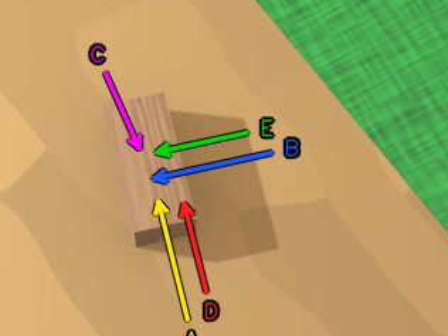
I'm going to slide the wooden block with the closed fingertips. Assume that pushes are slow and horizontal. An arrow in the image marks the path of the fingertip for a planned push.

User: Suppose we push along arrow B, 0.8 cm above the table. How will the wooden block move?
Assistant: It slides, and turns clockwise by about 40° (seen from above).
